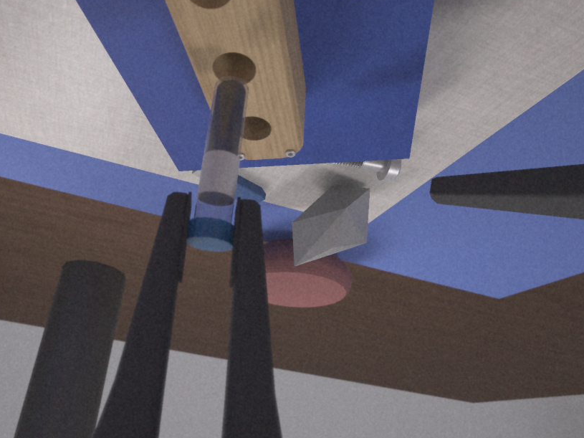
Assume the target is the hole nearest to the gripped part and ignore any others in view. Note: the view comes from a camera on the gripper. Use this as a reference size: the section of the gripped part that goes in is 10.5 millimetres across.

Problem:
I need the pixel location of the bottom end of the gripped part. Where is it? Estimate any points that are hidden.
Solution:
(232, 85)
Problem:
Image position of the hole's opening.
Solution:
(234, 69)
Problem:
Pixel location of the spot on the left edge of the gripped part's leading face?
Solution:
(216, 83)
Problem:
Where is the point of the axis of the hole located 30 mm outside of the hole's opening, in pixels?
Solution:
(223, 145)
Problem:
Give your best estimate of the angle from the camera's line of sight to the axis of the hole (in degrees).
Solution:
45°
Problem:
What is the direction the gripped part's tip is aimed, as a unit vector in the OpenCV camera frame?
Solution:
[0.13, -0.95, 0.30]
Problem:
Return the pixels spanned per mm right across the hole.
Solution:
3.1
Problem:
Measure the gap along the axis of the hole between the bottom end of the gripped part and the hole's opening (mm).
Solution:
11 mm
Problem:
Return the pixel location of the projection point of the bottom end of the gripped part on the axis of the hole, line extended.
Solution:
(230, 95)
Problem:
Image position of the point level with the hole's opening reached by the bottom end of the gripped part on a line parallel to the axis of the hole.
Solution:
(235, 59)
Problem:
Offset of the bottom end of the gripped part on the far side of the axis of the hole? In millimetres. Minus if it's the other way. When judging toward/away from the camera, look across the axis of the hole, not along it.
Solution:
-4
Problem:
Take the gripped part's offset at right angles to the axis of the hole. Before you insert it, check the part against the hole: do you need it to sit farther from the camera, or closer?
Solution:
Farther
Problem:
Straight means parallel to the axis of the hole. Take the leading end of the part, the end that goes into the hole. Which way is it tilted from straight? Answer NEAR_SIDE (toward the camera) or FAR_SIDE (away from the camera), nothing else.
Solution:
NEAR_SIDE
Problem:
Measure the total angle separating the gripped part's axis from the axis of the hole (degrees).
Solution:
8°
